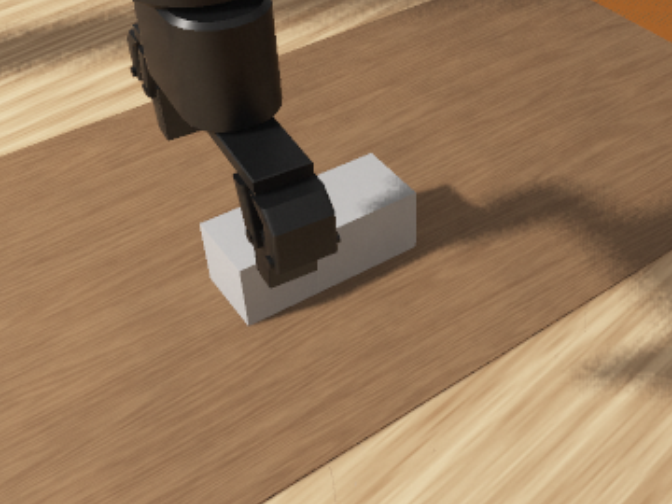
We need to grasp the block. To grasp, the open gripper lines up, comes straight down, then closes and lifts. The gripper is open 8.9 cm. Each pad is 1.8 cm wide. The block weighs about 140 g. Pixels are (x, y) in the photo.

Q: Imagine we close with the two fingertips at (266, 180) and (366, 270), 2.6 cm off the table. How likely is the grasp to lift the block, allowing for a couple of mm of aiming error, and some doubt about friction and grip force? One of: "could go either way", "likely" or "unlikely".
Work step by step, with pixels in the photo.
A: Way in: clear.
The fingers overlap it by 1.1 cm from their tips.
Width at the pads: 4.1 cm
Once gripped, the pads press on it head-on.
Weight: about 140 g
Center of mass: (312, 235), 0.2 cm horizontally from the middle of where it's gripped
The pads can hold that.
Answer: likely
